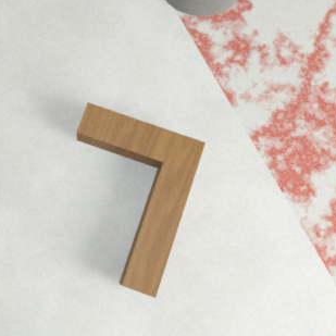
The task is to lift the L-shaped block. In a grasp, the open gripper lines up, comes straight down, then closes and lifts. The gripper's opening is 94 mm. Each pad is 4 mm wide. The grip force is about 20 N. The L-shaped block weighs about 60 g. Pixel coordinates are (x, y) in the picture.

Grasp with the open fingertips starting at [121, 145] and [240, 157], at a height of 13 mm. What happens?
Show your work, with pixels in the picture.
Way in: a finger hits the L-shaped block at [121, 138].
Answer: A finger hits the L-shaped block on the way in.
